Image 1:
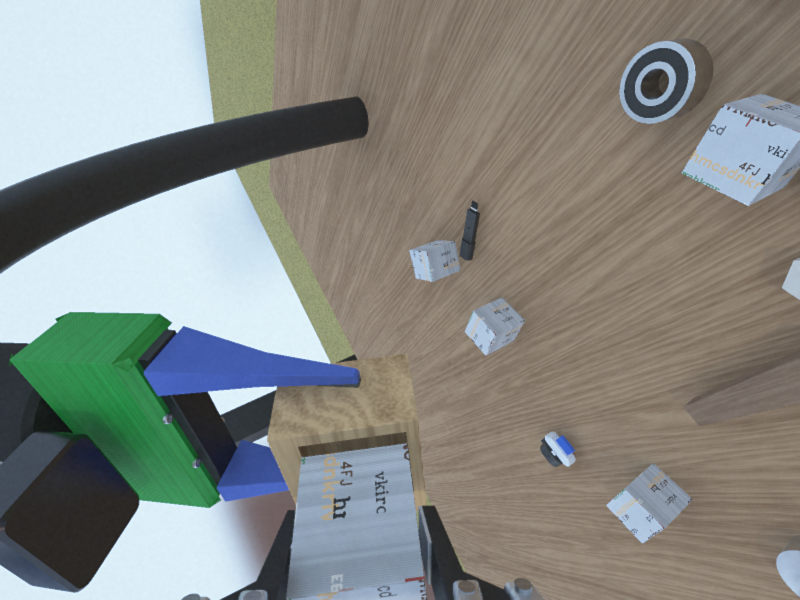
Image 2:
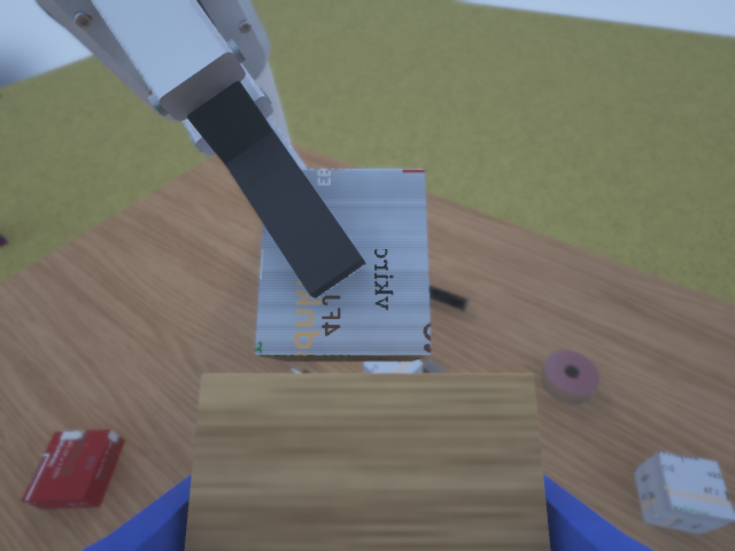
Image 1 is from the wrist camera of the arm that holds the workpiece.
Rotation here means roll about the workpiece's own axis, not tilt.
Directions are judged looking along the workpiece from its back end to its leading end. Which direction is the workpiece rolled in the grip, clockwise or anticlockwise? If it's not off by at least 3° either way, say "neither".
Anticlockwise

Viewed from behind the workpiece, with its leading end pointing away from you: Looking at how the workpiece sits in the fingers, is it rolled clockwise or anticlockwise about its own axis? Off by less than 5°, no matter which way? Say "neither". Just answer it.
Anticlockwise
